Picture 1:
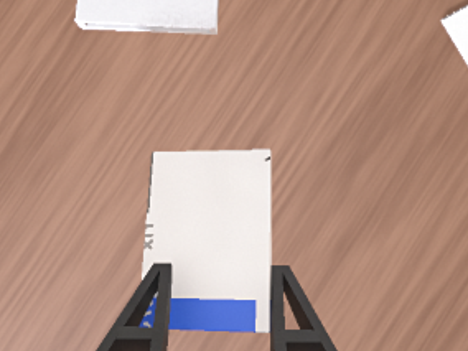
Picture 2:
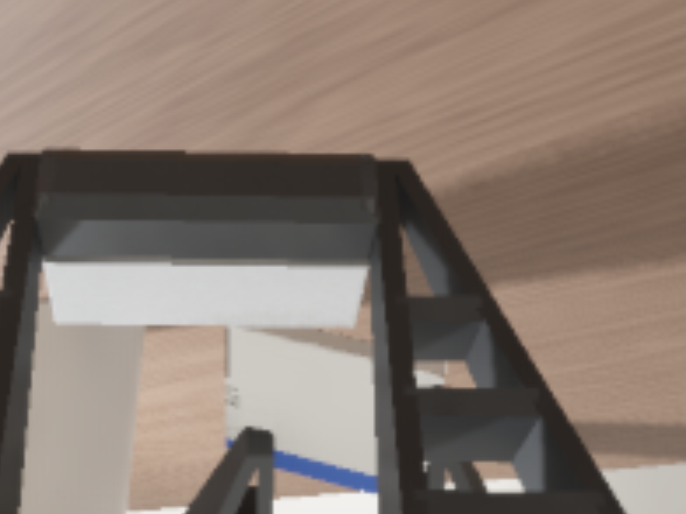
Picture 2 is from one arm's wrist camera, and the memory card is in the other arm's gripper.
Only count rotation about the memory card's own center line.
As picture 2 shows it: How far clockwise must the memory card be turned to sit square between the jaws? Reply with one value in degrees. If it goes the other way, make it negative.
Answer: -14
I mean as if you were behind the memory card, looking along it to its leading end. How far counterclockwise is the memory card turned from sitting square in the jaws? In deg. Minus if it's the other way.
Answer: 14
